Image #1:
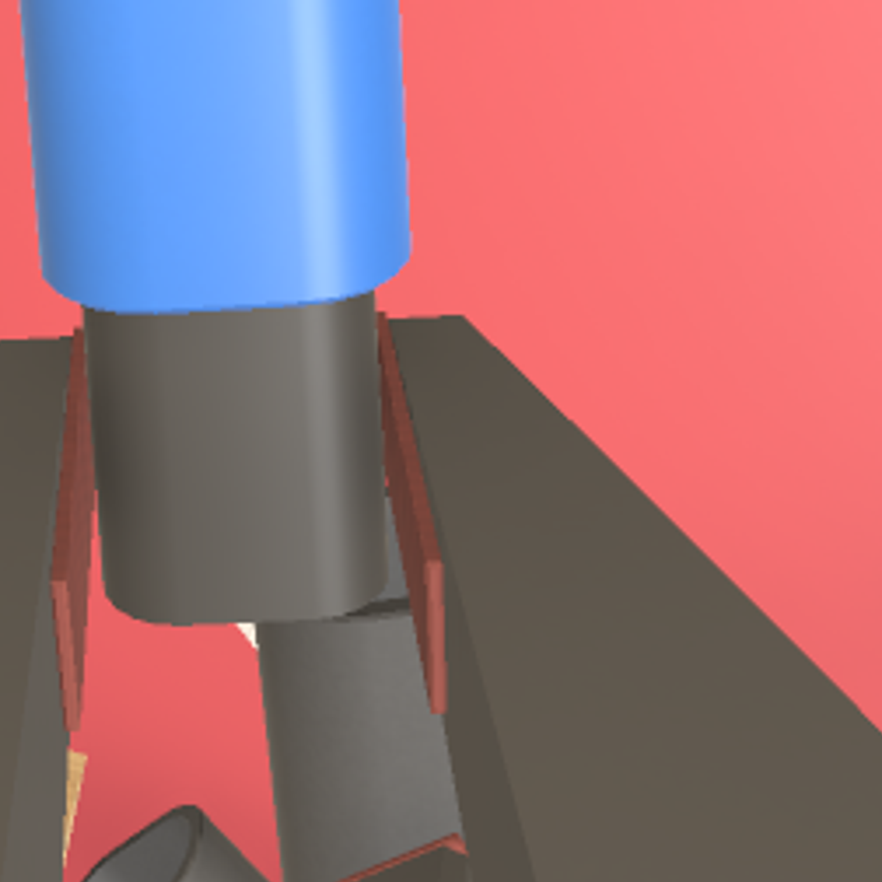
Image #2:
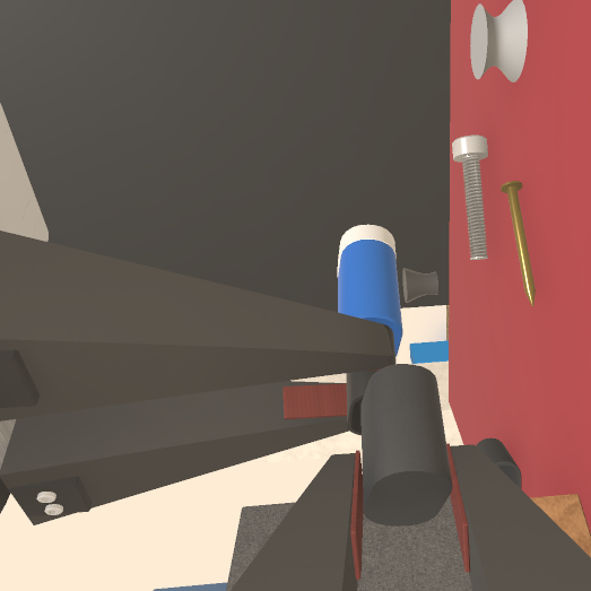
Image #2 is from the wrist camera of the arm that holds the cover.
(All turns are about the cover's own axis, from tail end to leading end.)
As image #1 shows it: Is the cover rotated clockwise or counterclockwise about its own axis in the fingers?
counterclockwise
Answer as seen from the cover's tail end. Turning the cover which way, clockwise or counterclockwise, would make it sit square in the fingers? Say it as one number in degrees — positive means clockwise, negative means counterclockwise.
-16
